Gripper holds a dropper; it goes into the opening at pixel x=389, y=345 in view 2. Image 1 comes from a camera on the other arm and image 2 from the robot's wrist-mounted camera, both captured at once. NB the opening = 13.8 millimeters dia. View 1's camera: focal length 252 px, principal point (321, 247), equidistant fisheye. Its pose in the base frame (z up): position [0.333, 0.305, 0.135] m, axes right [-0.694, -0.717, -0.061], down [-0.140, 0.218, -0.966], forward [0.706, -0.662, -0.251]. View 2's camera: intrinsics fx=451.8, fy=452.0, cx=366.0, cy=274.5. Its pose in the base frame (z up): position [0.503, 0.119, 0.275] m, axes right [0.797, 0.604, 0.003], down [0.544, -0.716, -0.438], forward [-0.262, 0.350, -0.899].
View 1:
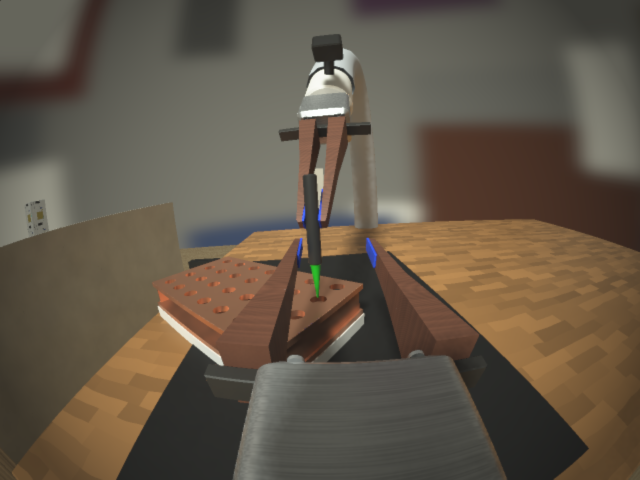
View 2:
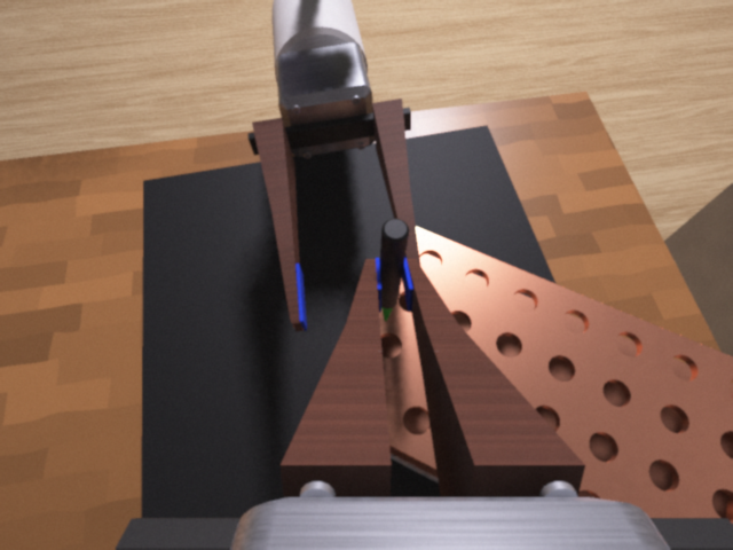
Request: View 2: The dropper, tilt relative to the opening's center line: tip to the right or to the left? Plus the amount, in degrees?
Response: right, 0.2°
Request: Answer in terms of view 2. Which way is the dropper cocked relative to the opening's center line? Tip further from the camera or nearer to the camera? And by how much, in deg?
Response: nearer, 0.1°
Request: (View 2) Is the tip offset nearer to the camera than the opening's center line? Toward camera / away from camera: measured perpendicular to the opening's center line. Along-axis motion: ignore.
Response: no
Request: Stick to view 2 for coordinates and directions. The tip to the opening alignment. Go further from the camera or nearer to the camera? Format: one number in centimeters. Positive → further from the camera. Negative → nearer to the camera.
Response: -1.10
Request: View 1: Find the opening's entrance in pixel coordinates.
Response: (318, 299)
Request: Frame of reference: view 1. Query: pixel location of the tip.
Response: (317, 297)
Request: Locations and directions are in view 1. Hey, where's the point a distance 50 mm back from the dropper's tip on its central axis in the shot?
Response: (313, 232)
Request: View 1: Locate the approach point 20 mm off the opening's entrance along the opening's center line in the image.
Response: (316, 276)
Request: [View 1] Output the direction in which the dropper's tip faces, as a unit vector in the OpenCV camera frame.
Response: [0.06, 0.97, 0.25]
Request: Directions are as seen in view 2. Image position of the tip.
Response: (385, 320)
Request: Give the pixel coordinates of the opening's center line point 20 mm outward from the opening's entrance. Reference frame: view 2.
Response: (391, 333)
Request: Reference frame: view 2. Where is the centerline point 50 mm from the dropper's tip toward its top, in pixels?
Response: (390, 278)
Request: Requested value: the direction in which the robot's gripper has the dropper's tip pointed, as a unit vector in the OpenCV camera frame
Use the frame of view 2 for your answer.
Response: [0.00, 0.44, 0.90]
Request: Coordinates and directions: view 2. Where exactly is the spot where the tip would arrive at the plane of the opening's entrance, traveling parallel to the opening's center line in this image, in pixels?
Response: (385, 324)
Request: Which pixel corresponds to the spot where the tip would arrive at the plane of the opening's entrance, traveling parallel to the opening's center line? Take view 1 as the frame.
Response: (318, 306)
